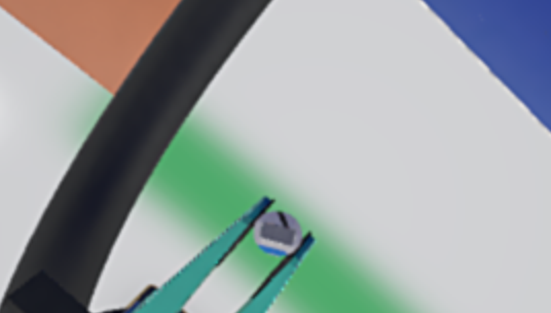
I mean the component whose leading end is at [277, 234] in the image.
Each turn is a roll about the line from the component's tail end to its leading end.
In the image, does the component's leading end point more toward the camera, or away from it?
Toward
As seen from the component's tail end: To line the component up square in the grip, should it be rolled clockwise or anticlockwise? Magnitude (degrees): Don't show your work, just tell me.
Anticlockwise, 26°
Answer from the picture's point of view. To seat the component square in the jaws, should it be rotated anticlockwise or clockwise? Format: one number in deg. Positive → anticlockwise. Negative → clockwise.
-26
